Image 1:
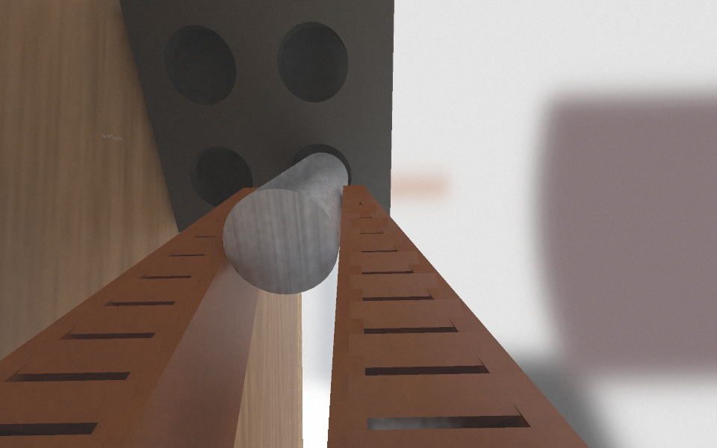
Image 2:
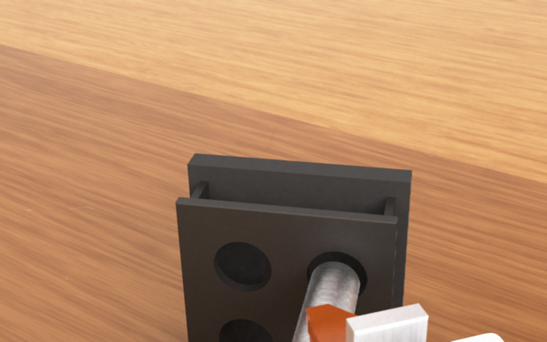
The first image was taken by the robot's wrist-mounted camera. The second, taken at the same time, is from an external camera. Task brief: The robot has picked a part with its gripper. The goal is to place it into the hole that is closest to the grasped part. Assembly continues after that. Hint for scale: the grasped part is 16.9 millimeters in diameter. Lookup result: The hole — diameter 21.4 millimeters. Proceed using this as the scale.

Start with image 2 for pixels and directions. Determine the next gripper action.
It's lined up and straight, so push it straight in.
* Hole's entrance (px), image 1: [320, 176]
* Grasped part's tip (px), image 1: [322, 179]
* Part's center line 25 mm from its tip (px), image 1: [310, 198]
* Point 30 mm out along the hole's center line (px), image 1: [304, 198]
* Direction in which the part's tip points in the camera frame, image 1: [0.00, -0.33, 0.94]
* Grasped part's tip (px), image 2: [335, 282]
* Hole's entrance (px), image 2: [336, 277]
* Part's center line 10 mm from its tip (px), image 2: [330, 299]
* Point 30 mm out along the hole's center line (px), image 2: [323, 331]
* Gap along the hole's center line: 5 mm
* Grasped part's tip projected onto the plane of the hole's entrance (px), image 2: [337, 274]
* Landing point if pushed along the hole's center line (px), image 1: [323, 176]
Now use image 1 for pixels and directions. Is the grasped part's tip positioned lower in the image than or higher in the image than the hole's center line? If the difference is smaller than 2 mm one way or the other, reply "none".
none
